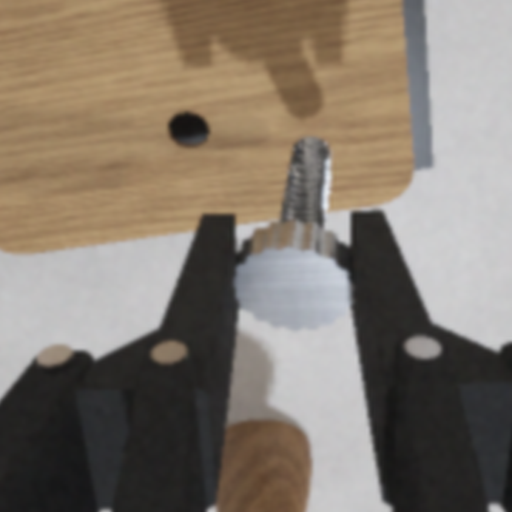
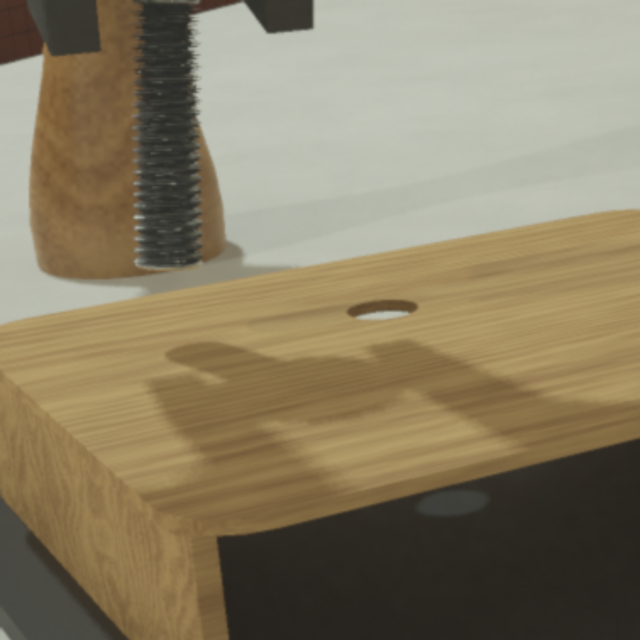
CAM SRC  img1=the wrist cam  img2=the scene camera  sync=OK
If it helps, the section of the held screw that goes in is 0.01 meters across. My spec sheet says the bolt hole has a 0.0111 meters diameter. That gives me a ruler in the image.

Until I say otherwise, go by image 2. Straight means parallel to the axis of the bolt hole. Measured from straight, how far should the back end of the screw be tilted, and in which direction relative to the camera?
5°, toward the camera
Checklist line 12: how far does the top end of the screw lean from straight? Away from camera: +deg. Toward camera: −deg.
5°
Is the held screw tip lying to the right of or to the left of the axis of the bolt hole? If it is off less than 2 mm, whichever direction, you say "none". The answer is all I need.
left
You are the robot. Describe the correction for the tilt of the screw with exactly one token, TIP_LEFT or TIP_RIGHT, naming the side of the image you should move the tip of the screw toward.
TIP_RIGHT
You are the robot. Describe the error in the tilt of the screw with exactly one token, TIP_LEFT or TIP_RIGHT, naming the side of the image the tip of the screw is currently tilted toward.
TIP_LEFT
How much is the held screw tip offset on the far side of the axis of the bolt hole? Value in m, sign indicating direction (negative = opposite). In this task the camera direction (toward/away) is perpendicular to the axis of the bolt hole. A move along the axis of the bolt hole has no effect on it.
-0.0065
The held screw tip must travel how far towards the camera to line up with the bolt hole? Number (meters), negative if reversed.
-0.0065
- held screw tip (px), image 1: [311, 151]
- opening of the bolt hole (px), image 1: [188, 130]
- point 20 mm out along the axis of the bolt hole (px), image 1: [179, 174]
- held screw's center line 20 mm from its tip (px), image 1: [304, 204]
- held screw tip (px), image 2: [169, 265]
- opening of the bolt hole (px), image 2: [382, 309]
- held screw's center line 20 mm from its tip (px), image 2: [167, 127]
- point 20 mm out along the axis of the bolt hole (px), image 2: [371, 180]
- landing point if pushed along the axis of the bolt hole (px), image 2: [178, 340]
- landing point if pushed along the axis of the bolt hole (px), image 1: [310, 127]
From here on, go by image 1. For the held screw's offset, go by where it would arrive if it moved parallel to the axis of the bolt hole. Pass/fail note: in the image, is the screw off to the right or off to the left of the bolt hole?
Off to the right
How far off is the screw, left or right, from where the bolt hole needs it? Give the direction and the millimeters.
31.2 mm right
